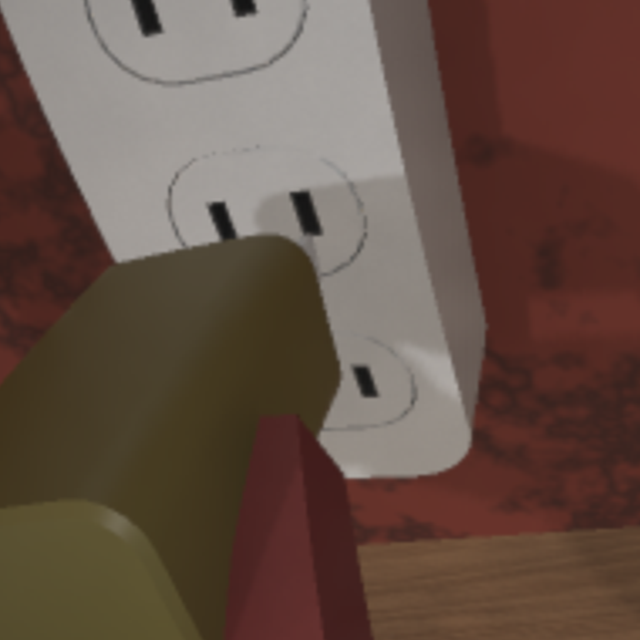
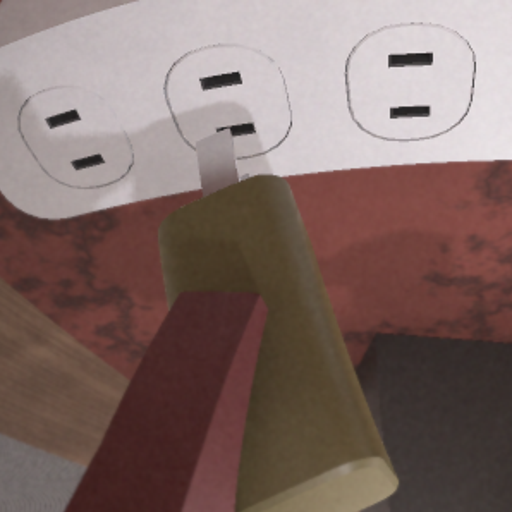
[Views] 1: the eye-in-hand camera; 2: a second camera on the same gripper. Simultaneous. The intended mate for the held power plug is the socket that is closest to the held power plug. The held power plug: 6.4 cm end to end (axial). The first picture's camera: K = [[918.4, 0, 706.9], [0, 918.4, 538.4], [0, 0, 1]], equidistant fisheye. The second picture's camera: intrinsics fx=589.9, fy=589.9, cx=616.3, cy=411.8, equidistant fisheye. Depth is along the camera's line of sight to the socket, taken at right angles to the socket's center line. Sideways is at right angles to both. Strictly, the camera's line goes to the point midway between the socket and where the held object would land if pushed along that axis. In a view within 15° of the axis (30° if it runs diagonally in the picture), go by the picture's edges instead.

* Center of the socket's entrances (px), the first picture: [264, 218]
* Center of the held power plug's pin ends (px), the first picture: [267, 263]
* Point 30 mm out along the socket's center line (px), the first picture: [196, 383]
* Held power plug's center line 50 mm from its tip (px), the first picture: [102, 512]
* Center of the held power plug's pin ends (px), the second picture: [223, 159]
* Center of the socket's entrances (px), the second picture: [228, 106]
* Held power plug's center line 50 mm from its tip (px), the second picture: [288, 415]
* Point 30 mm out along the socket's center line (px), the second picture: [198, 239]
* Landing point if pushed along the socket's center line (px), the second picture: [233, 120]
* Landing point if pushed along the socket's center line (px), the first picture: [287, 215]

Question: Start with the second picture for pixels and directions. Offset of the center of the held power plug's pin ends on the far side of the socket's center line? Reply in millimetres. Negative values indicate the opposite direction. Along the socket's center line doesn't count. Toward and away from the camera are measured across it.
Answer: 3

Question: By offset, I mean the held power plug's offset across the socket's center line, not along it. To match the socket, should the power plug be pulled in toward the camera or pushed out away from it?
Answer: Pulled in

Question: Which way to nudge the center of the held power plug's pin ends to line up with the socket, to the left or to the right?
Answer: Left

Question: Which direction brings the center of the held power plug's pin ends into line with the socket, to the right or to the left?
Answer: Left

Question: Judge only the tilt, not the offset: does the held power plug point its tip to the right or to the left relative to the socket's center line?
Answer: Left

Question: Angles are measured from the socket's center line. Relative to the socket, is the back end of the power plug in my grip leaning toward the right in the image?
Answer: Yes
